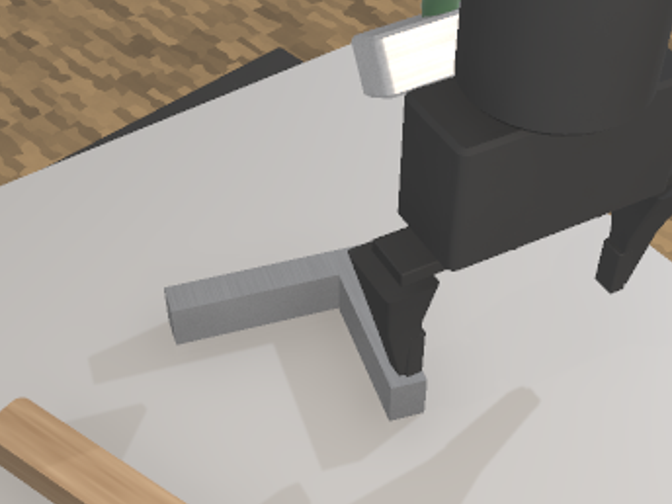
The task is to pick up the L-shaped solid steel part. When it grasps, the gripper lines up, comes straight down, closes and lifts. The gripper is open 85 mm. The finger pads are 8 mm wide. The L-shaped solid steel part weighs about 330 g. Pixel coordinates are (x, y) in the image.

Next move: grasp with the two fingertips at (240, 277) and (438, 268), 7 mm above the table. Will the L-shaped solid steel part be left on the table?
Yes
